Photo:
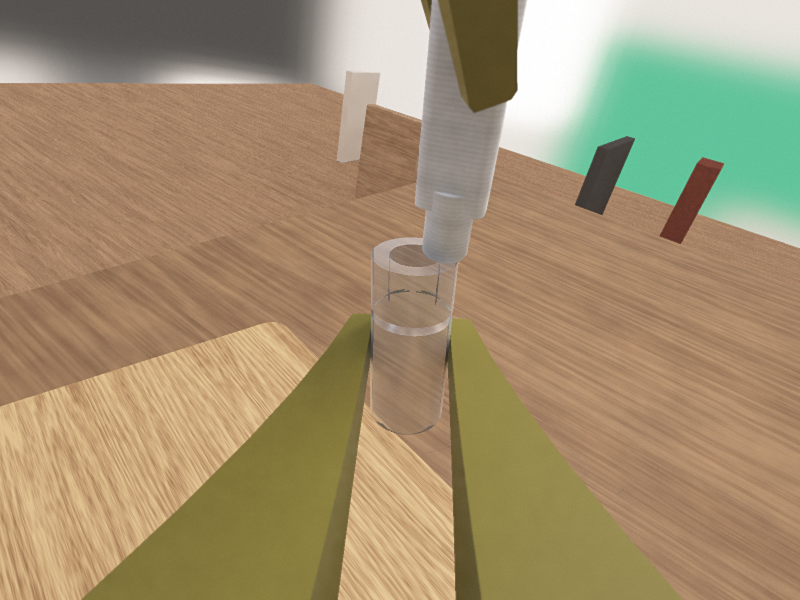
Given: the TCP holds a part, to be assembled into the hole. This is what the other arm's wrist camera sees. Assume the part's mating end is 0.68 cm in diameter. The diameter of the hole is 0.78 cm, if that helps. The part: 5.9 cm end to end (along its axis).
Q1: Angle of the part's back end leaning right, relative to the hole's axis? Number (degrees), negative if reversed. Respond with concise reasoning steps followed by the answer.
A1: Tip at (444, 250)
10 mm back along its center line: (452, 190)
If it were straight, that would be at (450, 186)
The difference has a component of 2.5 px right
At about 7.21 px/mm, that's 2.5 / 7.21 = 0.3 mm
Its back end leans asin(0.3 / 10) = 2° that way, so its tip points left
=> +2

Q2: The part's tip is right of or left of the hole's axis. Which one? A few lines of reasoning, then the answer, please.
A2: Tip at (444, 250), hole at (415, 255)
Gap along the axis ≈ 0.7 mm
Pushed straight in, it lands at (444, 254)
Its miss has a component of 28.9 px right
Scale that way ≈ 6.61 px/mm
Offset = 28.9 / 6.61 = 4.4 mm
=> Right

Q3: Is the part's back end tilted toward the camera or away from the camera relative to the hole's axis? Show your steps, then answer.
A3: If it were straight, the part would be seen about 65° from end-on
It's seen about 56° from end-on
Its back end leans 65 - 56 = 9° toward the camera, so its tip points away from the camera
=> Toward
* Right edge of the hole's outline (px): (440, 257)
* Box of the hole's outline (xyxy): [389, 244, 440, 267]
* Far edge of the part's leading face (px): (444, 238)
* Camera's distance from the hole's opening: 7.1 cm
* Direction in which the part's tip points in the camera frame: [-0.06, 0.77, 0.64]
